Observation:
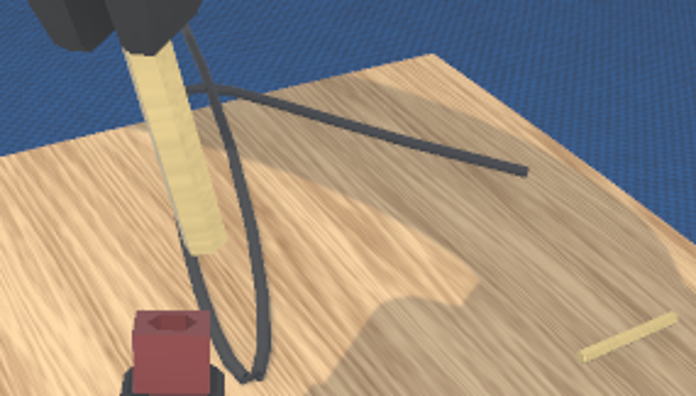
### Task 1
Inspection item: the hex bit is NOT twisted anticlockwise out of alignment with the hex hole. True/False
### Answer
True

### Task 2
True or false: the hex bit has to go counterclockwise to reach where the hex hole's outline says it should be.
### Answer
True.

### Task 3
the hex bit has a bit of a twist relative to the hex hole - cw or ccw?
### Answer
cw

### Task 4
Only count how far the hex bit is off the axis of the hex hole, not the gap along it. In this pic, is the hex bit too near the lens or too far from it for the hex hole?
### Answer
Too near

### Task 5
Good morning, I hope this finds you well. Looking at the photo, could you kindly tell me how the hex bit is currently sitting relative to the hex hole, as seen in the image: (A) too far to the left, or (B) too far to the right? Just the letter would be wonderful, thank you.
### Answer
B

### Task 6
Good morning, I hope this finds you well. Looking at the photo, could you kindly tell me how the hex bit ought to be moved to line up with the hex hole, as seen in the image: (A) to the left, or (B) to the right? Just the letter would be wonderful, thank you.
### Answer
A

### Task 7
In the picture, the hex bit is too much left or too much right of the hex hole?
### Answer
Too much right

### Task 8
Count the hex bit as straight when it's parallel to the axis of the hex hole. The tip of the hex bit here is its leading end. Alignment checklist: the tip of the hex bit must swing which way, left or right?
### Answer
left

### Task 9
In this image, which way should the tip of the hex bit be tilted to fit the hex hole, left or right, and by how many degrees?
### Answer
Left, 14 degrees

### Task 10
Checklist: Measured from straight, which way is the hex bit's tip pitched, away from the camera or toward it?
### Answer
The tip is pitched 21° away from the camera.
